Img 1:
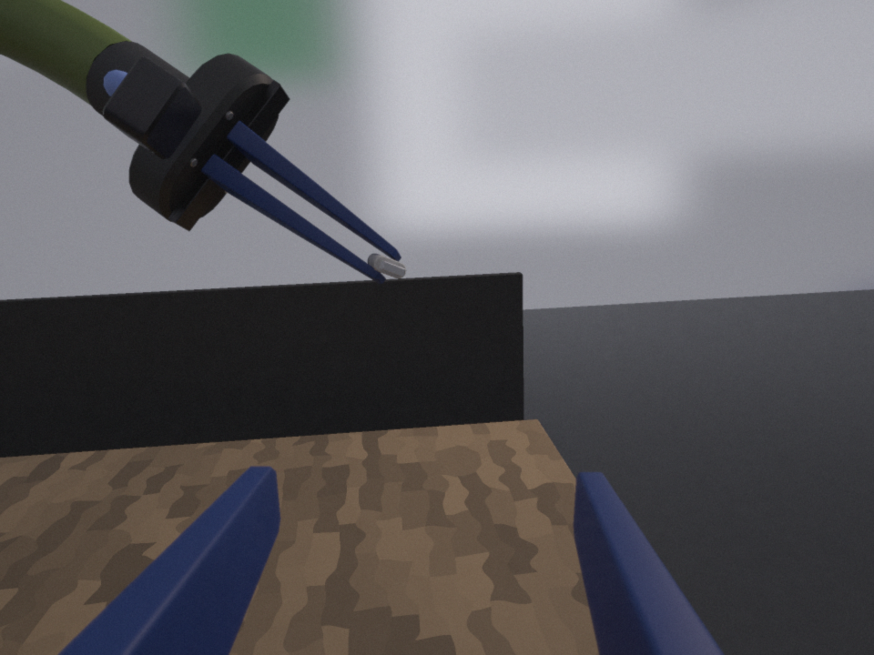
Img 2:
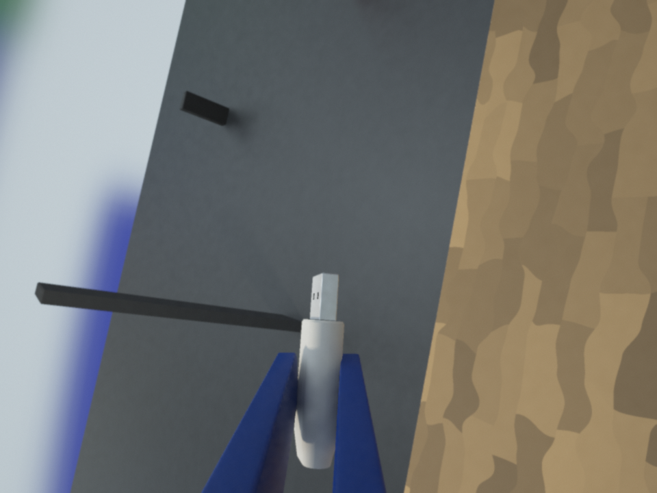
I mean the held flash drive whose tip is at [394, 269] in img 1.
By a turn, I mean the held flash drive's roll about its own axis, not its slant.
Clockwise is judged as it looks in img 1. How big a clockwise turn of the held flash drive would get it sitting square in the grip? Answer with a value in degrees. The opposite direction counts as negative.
16.4
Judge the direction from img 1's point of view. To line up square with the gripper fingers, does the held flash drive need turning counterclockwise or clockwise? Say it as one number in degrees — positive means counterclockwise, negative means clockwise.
-16.4
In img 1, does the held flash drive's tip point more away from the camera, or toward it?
Toward
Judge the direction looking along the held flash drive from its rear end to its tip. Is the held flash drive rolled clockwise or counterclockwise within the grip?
Clockwise
